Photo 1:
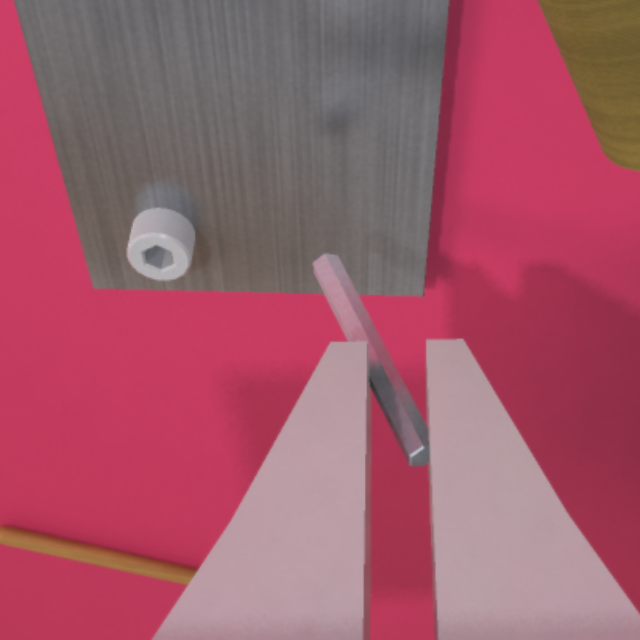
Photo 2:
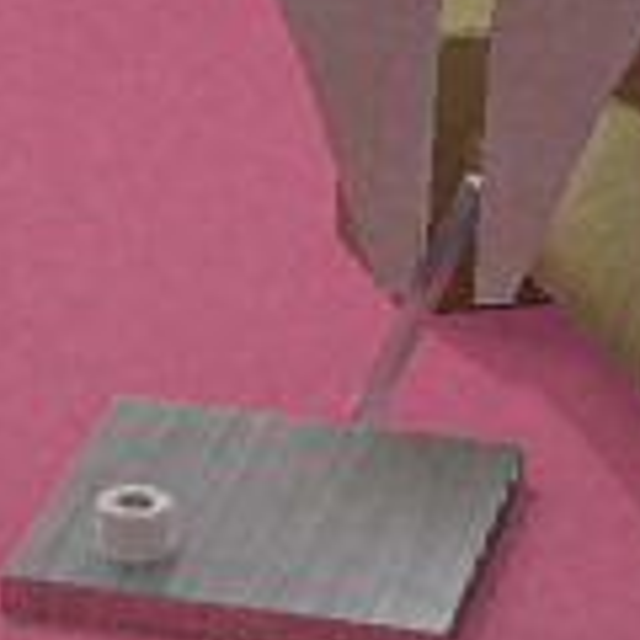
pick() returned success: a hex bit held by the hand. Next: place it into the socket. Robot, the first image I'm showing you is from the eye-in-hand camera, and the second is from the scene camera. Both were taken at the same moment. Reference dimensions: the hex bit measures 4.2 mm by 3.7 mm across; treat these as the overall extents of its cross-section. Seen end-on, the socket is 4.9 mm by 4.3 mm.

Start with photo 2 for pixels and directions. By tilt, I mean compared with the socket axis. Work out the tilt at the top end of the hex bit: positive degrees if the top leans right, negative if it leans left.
+20.8°
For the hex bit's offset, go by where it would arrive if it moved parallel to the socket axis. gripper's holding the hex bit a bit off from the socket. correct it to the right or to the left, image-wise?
to the left
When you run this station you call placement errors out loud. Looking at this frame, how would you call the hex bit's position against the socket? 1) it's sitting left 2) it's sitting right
2
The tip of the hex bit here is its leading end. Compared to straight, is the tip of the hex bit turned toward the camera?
No
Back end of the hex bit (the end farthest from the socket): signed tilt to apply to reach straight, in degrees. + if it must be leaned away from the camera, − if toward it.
5.3°
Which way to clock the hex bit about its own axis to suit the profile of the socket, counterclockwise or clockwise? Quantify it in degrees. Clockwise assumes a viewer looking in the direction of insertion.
3.7° clockwise
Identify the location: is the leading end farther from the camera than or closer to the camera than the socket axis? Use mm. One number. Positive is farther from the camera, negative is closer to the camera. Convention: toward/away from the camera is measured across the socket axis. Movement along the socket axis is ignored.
4
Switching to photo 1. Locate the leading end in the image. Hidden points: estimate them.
(325, 263)
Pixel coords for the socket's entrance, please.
(158, 259)
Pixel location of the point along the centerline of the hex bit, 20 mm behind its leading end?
(376, 364)
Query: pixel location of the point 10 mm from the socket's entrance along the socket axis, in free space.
(149, 305)
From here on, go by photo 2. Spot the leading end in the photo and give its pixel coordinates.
(360, 421)
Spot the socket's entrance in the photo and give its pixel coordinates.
(135, 500)
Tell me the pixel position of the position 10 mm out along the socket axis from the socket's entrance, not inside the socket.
(137, 426)
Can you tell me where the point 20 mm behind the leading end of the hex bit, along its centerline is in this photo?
(426, 289)
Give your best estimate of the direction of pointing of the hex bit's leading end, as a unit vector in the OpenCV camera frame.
[-0.37, 0.79, 0.48]
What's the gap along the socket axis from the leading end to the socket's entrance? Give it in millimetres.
10 mm
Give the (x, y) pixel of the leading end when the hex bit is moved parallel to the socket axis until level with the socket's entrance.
(356, 496)
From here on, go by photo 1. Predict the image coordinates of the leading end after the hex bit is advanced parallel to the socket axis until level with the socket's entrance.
(327, 215)
